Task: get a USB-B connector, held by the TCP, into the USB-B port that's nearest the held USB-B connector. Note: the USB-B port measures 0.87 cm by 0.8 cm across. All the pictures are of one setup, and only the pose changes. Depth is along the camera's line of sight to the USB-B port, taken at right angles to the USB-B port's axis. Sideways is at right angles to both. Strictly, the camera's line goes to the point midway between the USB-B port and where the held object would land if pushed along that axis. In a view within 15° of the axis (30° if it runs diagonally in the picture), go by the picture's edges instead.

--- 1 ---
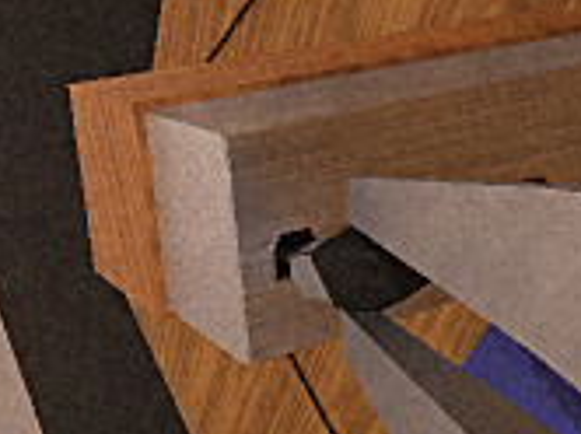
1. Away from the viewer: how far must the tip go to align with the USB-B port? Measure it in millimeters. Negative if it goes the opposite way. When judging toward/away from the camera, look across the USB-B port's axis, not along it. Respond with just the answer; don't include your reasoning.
-1.6

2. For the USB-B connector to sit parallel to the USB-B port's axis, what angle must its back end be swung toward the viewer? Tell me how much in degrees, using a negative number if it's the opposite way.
-7.9

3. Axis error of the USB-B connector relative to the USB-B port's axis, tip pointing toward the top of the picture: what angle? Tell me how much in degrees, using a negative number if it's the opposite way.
-12.2

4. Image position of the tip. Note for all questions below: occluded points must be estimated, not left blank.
[310, 267]

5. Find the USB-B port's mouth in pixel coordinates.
[296, 252]

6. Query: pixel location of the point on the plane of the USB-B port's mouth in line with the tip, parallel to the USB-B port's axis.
[300, 262]

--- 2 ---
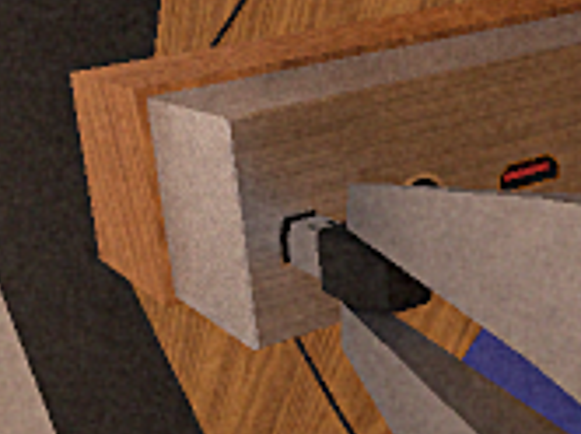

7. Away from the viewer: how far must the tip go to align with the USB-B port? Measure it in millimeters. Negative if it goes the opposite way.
0.0

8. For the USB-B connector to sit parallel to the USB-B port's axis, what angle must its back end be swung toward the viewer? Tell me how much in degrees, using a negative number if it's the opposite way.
0.0

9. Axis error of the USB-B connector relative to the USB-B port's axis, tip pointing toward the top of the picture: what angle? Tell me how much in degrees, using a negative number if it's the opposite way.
0.0

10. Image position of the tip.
[307, 238]

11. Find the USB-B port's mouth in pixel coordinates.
[302, 235]

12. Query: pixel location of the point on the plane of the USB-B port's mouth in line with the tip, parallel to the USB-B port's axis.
[302, 236]

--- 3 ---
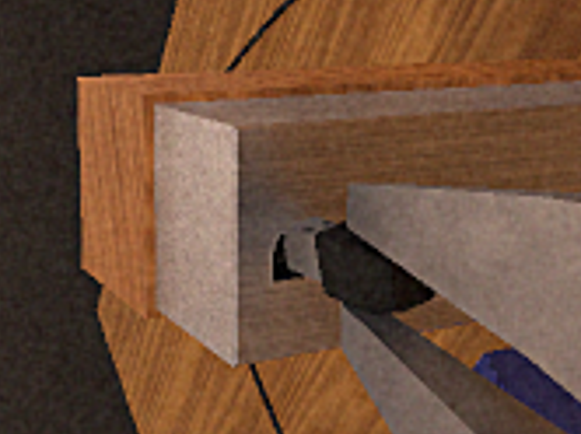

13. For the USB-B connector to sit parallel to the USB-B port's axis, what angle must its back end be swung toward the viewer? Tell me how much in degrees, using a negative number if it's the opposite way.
2.5

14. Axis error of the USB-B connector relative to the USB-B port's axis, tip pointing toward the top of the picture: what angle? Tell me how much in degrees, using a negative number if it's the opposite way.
-2.4

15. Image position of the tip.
[303, 240]

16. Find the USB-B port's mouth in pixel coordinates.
[295, 256]

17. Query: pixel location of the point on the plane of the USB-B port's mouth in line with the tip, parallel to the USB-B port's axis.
[301, 240]

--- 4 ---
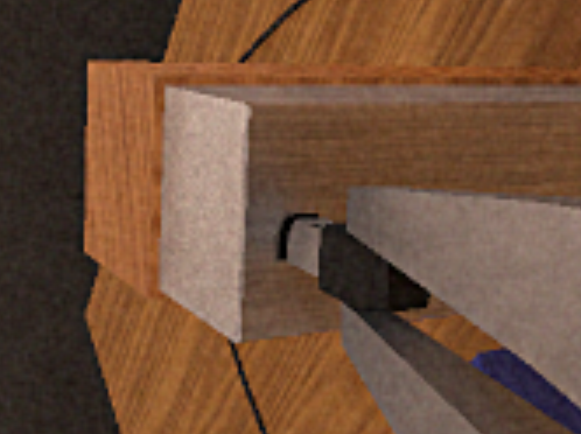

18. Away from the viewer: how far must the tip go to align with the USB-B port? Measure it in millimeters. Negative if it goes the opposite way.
0.0

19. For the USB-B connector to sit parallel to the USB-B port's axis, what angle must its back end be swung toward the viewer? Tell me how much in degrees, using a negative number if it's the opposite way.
0.0

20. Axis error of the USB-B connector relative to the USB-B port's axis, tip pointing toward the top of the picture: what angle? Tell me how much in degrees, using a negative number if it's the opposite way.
0.0

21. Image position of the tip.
[307, 239]

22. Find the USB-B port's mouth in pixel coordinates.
[301, 236]

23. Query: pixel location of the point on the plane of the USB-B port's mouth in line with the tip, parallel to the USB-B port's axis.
[301, 236]

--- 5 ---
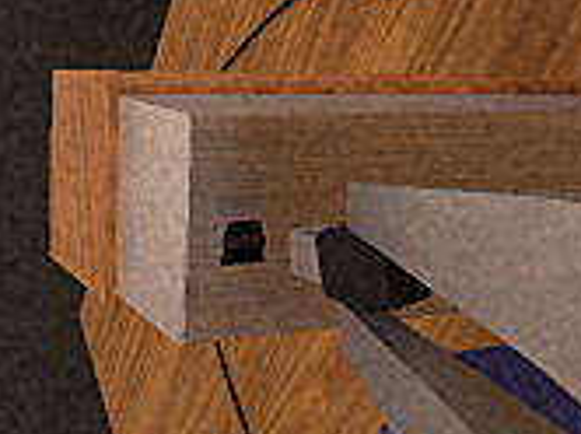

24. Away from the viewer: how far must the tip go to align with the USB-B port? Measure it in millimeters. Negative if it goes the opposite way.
-5.0

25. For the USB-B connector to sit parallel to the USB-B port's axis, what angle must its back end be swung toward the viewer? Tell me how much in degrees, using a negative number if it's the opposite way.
-1.9

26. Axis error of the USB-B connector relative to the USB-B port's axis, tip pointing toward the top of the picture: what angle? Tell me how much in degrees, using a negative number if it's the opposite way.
-3.8

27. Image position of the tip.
[308, 246]

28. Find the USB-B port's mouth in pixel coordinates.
[243, 242]

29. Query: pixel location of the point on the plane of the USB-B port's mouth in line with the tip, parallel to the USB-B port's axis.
[275, 231]

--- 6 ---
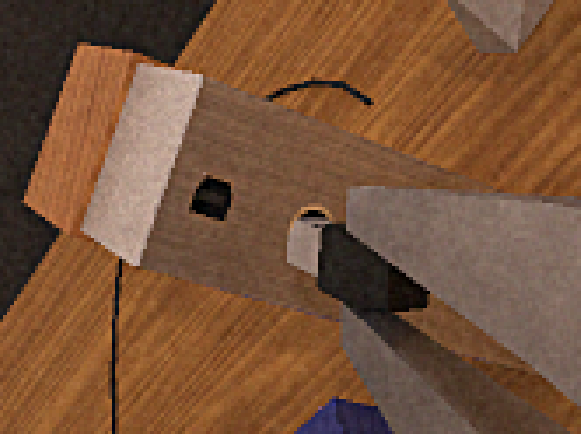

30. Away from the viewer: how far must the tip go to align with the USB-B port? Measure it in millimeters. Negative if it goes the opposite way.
1.3

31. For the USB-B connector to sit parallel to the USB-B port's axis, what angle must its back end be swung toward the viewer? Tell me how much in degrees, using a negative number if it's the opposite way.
0.0

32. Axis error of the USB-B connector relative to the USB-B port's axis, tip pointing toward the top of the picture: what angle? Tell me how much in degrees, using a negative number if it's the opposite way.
0.0

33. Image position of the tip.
[307, 239]

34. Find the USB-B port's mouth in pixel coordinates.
[213, 197]

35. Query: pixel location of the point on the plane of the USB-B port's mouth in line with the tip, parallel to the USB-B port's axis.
[208, 196]

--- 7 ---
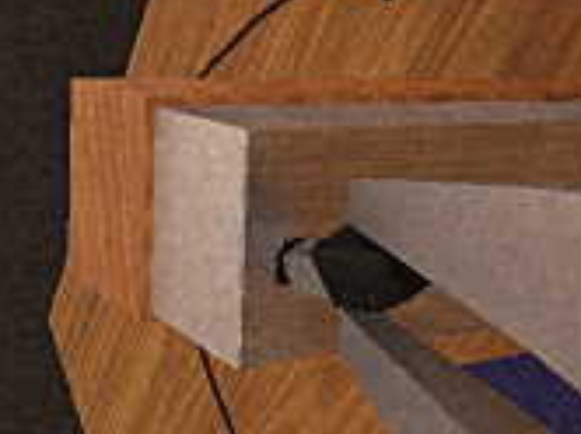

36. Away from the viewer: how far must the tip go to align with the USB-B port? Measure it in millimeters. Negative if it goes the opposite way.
0.0

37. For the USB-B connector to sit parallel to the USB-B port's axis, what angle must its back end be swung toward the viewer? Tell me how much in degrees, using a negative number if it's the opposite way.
-6.0

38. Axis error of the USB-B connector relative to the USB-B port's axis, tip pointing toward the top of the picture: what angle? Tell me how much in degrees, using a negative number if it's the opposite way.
-12.0

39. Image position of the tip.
[304, 264]

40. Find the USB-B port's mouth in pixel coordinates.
[299, 260]

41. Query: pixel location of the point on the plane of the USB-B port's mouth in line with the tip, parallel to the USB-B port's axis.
[298, 262]

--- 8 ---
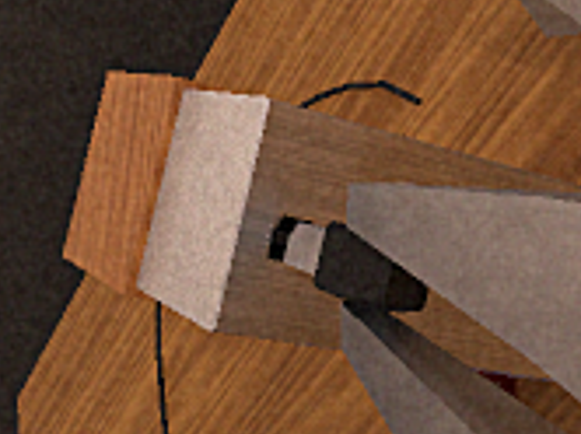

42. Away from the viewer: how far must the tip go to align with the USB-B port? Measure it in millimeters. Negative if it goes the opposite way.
0.0

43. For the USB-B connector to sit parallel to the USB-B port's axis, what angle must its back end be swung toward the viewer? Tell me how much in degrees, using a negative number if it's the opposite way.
0.0

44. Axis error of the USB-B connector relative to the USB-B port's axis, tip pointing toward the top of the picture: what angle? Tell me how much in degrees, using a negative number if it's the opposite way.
0.0

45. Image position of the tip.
[307, 245]

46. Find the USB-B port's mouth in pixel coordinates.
[292, 240]

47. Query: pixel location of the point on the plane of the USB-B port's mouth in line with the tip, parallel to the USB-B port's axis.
[292, 240]
